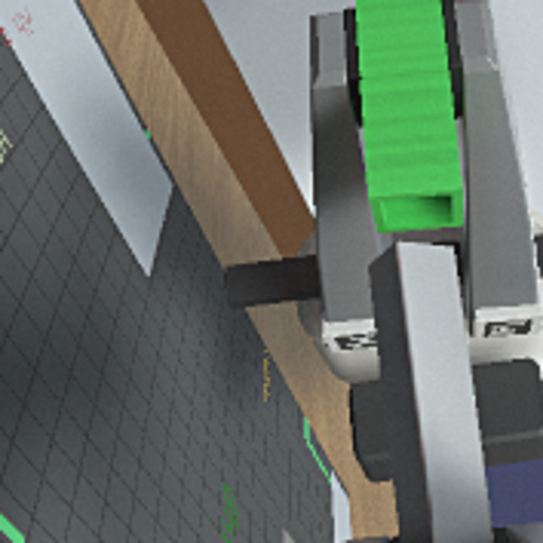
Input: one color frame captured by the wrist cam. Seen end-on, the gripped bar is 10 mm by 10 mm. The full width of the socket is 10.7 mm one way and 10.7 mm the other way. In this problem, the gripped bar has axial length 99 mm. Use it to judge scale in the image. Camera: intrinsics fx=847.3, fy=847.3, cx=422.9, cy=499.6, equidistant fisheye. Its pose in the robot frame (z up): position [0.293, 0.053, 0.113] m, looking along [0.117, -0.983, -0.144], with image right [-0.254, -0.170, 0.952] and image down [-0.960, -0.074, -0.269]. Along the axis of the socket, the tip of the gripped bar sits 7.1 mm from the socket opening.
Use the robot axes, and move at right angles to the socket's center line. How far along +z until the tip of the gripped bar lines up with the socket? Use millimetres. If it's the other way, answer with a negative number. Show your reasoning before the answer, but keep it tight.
Move right ≈ 1.7 mm, along [-0.17, -0.15, 0.97]
Move farther from the camera ≈ -0.5 mm, along [0.03, -0.99, -0.15]
z: 1.7 × 0.97 + -0.5 × -0.15 = 1.7 mm
Final answer: 1.7

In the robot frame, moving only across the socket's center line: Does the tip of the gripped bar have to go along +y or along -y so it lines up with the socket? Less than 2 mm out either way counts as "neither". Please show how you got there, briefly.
Move right ≈ 1.7 mm, along [-0.17, -0.15, 0.97]
Move farther from the camera ≈ -0.5 mm, along [0.03, -0.99, -0.15]
y: 1.7 × -0.15 + -0.5 × -0.99 = 0.2 mm
Final answer: neither

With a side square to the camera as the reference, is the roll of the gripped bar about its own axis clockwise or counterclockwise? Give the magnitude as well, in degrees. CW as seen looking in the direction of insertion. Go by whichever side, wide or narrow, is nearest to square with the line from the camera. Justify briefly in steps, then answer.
Across its tip, its midline runs from x=380, y=254 to x=438, y=259
Square to the camera, that would run from x=377, y=261 to x=443, y=253
So it's rolled about 31° clockwise
Final answer: clockwise, 31°

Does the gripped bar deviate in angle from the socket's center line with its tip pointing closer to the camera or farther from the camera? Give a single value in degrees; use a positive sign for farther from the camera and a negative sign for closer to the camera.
0

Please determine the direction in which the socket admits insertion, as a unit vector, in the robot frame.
[0.98, 0.00, 0.18]

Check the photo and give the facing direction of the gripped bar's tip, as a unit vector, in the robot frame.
[0.99, 0.00, 0.14]

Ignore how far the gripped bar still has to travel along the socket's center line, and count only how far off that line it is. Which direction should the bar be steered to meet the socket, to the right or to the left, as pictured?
It should be steered to the right.

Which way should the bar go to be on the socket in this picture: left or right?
right

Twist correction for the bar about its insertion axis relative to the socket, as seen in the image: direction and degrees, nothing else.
counterclockwise 32°

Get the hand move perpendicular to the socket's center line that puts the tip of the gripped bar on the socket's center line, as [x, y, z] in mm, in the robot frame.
[-0.3, 0.3, 1.7]

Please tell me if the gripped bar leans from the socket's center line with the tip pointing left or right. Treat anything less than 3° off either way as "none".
none

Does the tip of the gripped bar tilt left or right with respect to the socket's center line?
left
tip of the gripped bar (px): x=410, y=257
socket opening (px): x=417, y=212
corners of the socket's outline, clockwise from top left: x=379, y=200, x=452, y=194, x=453, y=222, x=385, y=229
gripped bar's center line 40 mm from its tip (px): x=443, y=521
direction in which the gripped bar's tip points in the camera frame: [-0.12, -0.99, 0.10]
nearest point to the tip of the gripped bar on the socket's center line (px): x=421, y=254
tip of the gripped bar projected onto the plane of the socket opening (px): x=406, y=214
